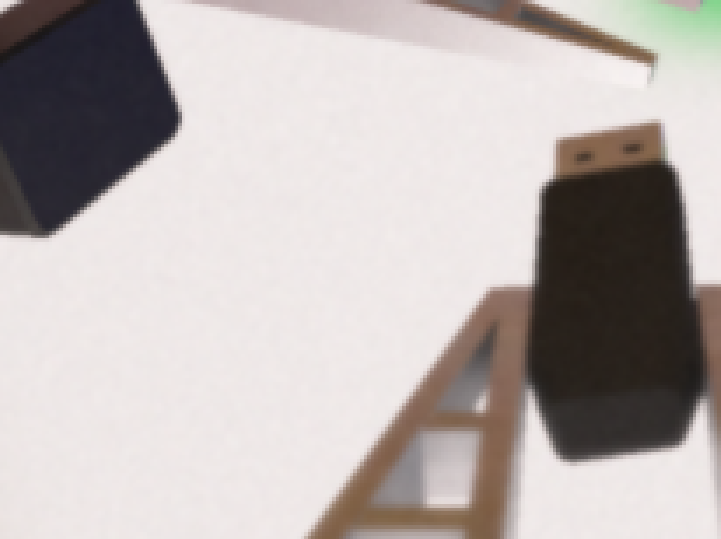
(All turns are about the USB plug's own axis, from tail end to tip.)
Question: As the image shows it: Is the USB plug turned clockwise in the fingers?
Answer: No
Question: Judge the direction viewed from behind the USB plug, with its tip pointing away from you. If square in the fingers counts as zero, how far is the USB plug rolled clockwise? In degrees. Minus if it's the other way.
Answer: -11
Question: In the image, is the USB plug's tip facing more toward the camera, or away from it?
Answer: Away
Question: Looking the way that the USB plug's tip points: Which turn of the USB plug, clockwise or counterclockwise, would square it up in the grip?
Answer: Clockwise
